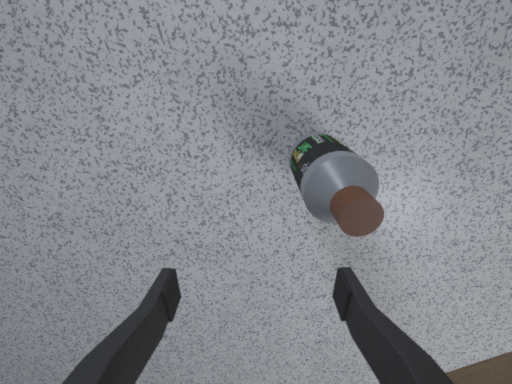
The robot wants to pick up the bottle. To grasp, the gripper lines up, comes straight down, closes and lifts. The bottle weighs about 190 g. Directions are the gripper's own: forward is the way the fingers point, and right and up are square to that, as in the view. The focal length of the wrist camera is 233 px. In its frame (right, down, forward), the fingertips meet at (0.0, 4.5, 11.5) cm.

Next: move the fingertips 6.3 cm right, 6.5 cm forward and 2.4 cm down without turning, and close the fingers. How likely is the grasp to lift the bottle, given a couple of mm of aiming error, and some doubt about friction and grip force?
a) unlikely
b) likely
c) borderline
a

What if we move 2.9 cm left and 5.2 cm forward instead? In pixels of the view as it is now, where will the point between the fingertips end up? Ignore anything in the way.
(214, 223)

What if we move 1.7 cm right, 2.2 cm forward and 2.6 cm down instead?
(284, 284)

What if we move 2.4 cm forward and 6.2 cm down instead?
(256, 320)

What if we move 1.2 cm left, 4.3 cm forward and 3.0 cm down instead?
(239, 267)
